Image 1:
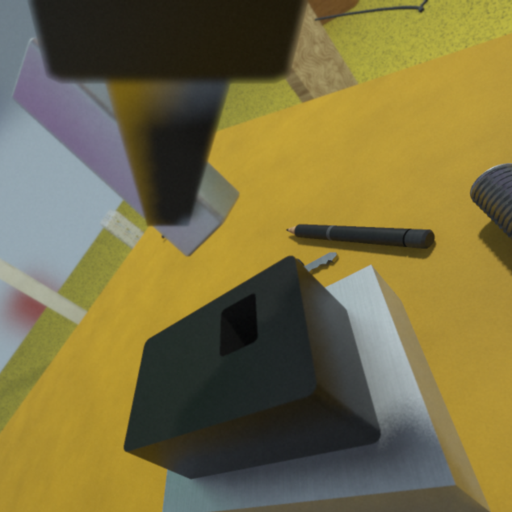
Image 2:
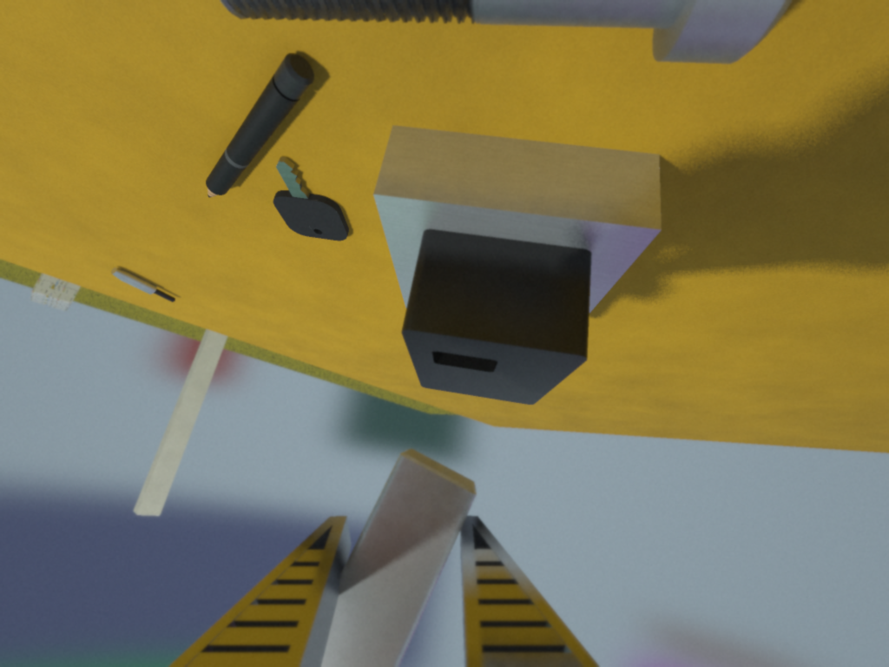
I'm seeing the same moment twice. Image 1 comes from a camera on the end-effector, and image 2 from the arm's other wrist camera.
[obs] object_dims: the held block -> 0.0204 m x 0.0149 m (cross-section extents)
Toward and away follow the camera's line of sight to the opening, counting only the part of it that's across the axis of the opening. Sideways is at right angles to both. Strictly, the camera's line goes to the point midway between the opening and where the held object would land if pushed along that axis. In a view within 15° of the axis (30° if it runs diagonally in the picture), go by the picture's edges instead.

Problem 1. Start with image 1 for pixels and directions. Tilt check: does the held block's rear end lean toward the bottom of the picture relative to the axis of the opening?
no
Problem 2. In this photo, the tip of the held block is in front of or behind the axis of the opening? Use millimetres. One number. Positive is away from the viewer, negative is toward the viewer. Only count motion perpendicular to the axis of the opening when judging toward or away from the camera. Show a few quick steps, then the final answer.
Image 1: tip at (215, 225), opening at (237, 324)
Image 2: tip at (440, 467), opening at (464, 362)
Let g be the gap along the axis, d the offset away from image 1's camera, and s the offset downward in image 1
s ≈ -18.0 mm
In image 1 it looks 20.6 mm out along the axis: 0.8 g + 0.6 d + 0.05 s = 20.6
In image 2 it looks -1.8 mm across the axis (right is positive): -0.84 d + 0.54 s = -1.8
Solving: g = 33.9 mm, d = -9.4 mm
Final answer: -9.4
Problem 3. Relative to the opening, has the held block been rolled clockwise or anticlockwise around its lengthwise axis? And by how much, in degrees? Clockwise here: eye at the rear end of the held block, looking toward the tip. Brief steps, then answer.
Across its tip, its midline runs from (199, 241) to (232, 207)
Matched to the opening, that would run from (199, 241) to (232, 207)
So it's rolled about 0°
Final answer: 0 degrees
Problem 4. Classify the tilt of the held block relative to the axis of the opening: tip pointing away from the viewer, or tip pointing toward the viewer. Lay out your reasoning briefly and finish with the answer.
If it were straight, the held block would be seen about 66° from end-on
It's seen about 85° from end-on
Its rear end leans 85 - 66 = 19° away from the viewer, so its tip points toward the viewer
Final answer: toward
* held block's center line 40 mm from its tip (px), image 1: (97, 115)
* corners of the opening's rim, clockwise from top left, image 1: (220, 310), (255, 291), (258, 340), (219, 358)
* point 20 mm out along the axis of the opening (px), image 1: (196, 292)
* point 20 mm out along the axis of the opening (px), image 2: (454, 422)
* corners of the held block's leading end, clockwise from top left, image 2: (403, 452), (411, 448), (474, 481), (475, 490)
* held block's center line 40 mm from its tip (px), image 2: (365, 627)
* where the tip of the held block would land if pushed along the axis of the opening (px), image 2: (460, 342)
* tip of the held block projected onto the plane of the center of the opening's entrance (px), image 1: (289, 293)
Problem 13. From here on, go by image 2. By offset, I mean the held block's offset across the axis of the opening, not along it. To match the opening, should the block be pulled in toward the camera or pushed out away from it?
Pushed out
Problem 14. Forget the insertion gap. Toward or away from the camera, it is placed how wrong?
Too much toward the camera
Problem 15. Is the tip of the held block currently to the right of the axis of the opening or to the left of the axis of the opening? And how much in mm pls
left, 1.9 mm
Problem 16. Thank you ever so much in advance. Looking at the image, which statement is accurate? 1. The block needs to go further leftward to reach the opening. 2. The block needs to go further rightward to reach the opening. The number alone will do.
2
